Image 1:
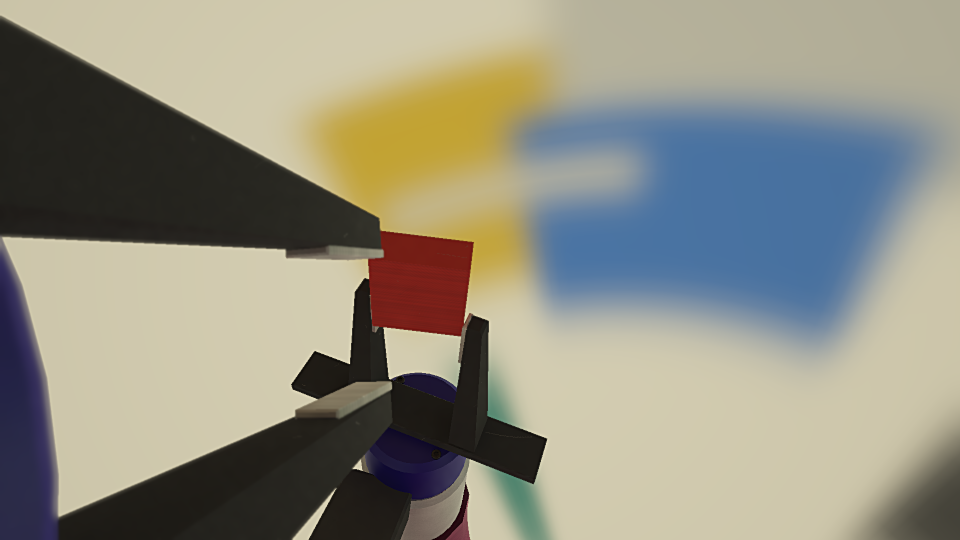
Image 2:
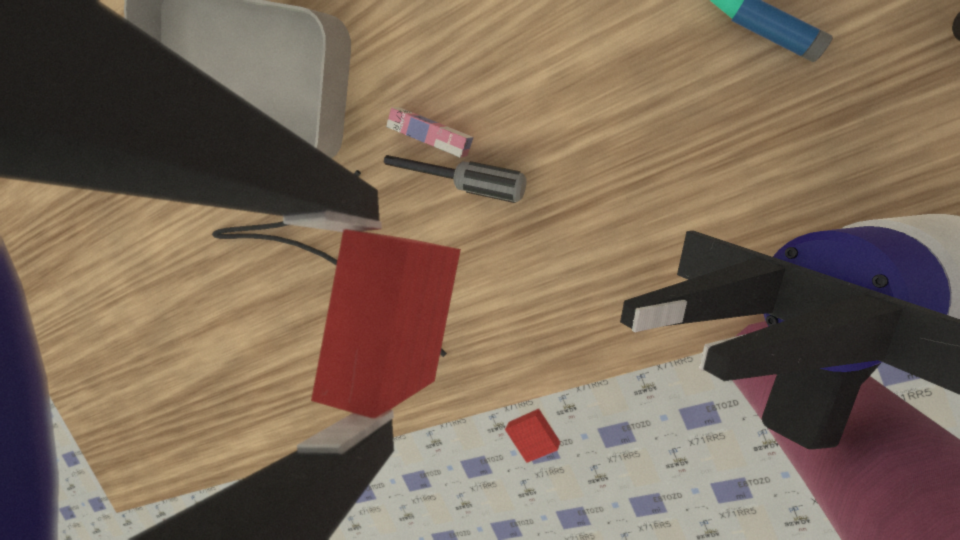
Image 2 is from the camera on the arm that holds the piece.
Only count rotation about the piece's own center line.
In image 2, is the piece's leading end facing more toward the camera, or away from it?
away

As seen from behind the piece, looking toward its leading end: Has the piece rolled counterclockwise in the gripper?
no

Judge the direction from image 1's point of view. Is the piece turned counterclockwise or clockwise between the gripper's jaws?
counterclockwise

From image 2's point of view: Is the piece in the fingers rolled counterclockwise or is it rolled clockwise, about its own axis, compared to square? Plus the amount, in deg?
clockwise, 15 degrees

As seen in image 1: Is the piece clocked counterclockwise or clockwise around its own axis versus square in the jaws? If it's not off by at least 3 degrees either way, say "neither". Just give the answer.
counterclockwise
